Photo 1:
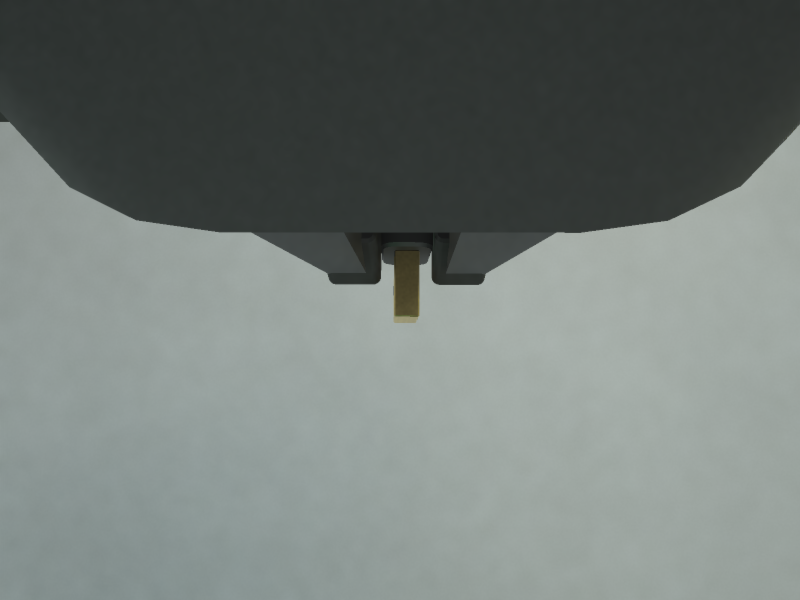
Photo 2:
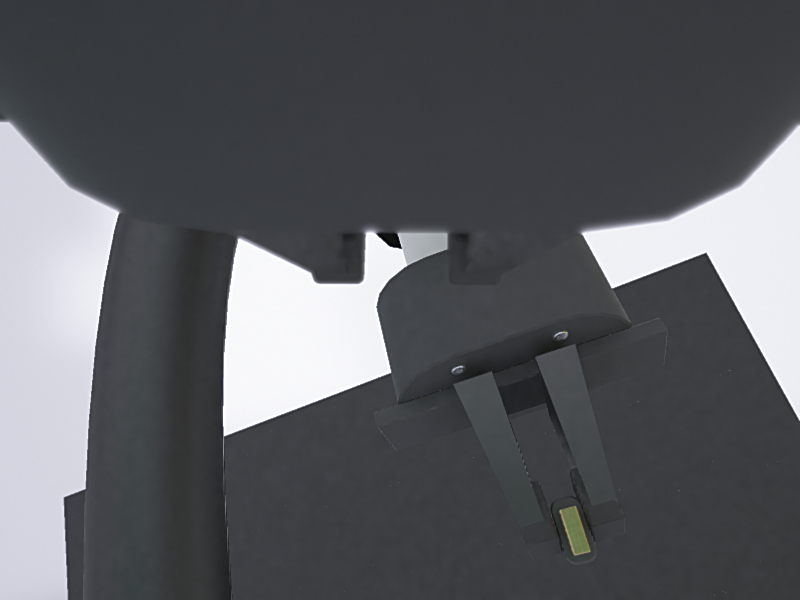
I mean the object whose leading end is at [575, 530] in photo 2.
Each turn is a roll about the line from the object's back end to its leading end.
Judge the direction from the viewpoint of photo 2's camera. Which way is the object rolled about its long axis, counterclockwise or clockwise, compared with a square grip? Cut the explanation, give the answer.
clockwise

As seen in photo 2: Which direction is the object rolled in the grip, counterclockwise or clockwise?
clockwise

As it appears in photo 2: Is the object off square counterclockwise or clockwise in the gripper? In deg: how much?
clockwise, 2°
